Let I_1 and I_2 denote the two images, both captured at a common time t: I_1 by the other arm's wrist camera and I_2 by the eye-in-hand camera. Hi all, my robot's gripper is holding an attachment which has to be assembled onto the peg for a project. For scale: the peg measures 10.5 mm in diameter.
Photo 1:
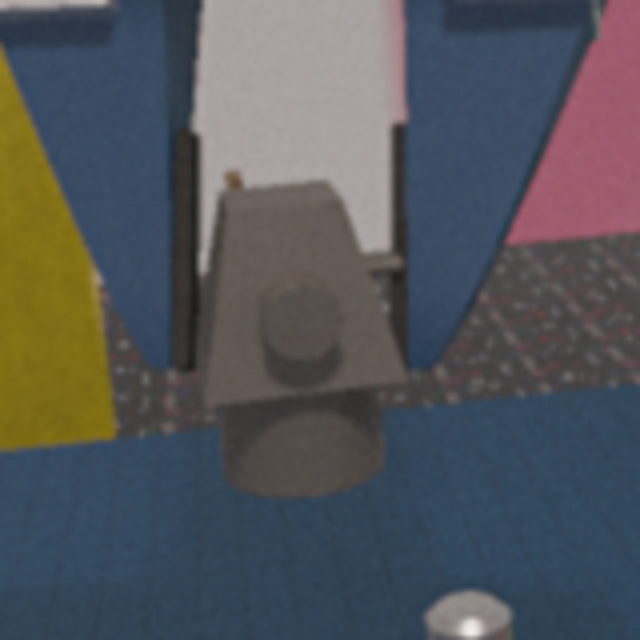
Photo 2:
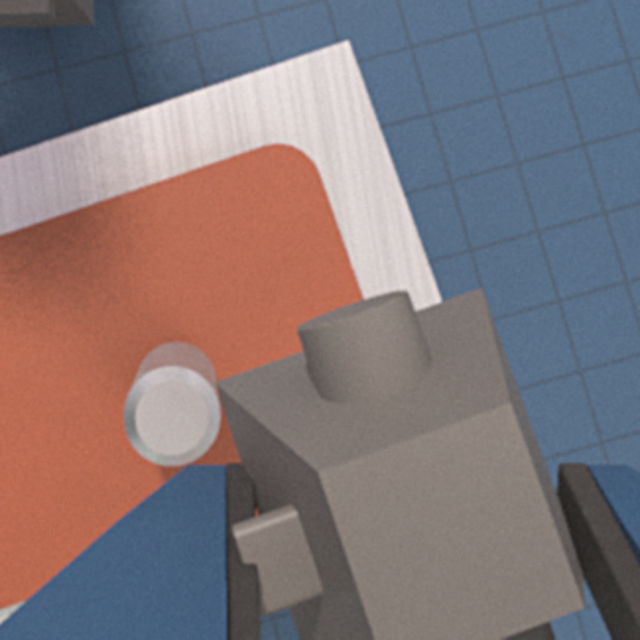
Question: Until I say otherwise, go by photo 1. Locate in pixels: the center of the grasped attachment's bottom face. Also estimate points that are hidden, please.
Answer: (304,467)
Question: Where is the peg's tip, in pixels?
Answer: (467,606)
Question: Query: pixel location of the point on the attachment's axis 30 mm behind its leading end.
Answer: (282,231)
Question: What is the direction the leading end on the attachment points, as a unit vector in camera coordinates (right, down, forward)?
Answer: [0.07, 0.97, 0.25]
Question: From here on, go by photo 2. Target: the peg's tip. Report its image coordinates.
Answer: (171,417)
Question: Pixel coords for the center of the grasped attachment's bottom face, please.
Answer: (374,446)
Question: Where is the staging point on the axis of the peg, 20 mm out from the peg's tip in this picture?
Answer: (167,451)
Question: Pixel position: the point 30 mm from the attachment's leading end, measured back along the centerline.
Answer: (437,523)
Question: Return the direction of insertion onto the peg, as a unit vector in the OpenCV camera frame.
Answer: [-0.02, 0.14, 0.99]
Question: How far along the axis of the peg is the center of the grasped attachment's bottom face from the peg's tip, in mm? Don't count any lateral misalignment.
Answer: 18.7 mm
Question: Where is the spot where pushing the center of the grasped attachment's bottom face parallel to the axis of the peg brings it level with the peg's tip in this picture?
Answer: (349,415)
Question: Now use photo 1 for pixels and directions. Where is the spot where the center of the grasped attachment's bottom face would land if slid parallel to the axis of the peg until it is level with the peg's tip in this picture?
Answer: (317,606)
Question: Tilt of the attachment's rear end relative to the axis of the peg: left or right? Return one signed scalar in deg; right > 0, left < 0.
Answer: 0
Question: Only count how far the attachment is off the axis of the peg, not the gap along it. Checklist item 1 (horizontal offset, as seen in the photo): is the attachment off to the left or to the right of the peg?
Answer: Left
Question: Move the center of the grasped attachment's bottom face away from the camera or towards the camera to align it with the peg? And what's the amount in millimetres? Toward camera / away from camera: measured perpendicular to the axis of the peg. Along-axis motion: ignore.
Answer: Towards, 3.3 mm
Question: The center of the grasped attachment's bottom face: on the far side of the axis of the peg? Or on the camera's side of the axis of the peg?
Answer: Far side
